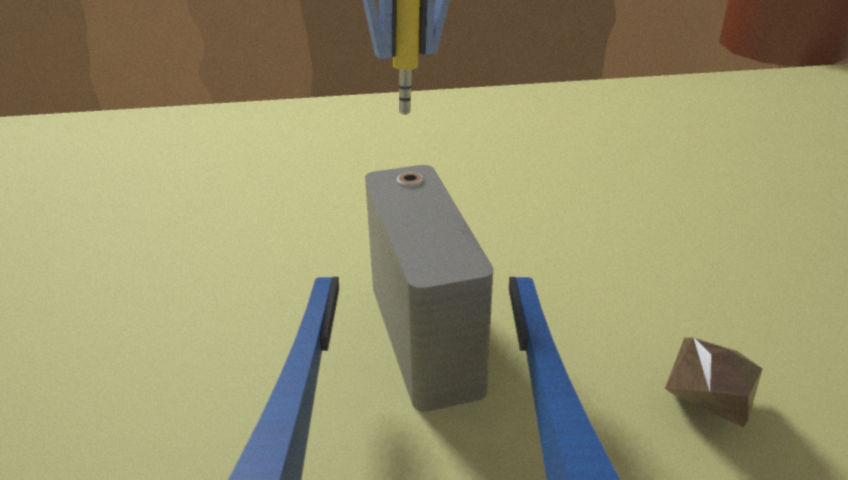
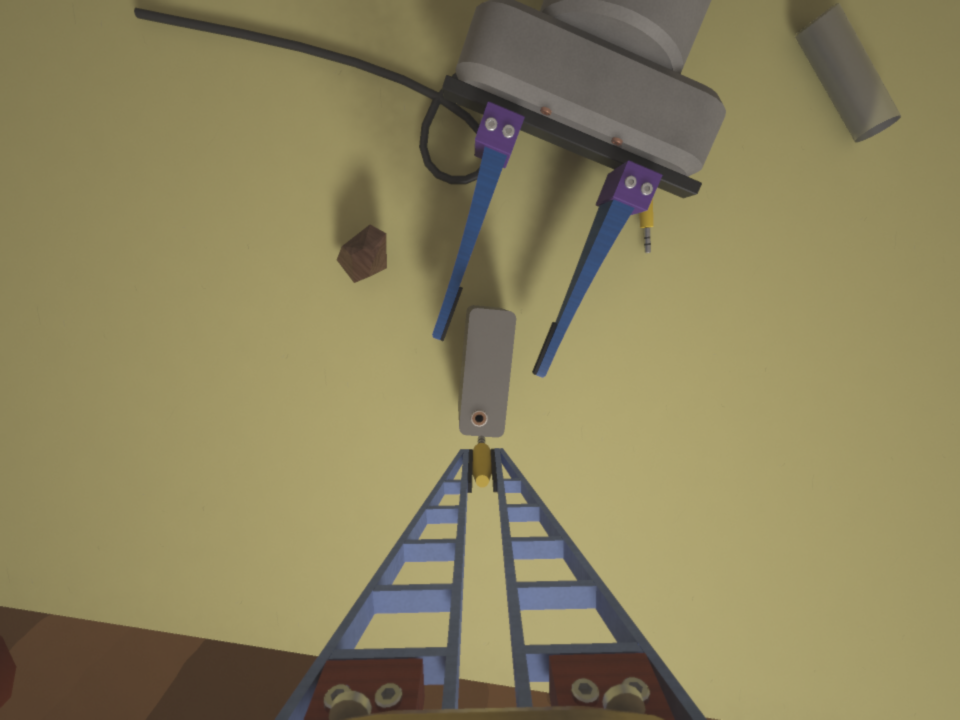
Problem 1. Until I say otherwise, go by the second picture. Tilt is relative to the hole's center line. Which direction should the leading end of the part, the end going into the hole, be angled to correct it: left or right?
left

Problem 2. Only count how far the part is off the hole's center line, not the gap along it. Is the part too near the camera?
No

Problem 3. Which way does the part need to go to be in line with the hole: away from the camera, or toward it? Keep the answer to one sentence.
It needs to go toward the camera.

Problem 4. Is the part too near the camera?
No

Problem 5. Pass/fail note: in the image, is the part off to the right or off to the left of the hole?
Off to the left

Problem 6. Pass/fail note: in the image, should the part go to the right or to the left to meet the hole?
To the right
